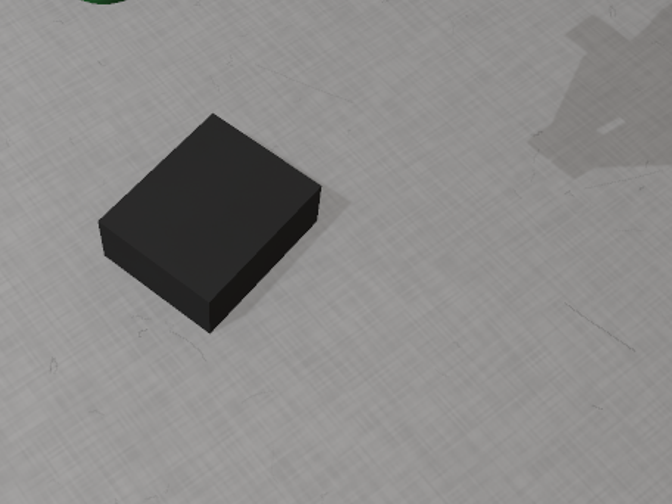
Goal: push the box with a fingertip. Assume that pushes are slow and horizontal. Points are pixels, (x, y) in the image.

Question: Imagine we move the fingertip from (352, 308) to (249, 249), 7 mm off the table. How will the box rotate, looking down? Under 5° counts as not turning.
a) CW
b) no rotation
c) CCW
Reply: b
